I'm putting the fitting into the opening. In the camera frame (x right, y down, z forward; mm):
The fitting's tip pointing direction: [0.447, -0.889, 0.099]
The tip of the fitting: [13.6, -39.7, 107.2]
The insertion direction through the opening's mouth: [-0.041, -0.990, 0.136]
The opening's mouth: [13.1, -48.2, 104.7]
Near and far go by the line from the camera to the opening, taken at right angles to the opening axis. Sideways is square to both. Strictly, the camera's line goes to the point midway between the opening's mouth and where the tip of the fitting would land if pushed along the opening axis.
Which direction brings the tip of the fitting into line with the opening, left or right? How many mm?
right, 0.5 mm
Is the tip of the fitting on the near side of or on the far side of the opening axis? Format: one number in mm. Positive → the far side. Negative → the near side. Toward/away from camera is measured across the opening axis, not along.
3.6
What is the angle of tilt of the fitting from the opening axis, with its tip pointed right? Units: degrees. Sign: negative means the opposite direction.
29
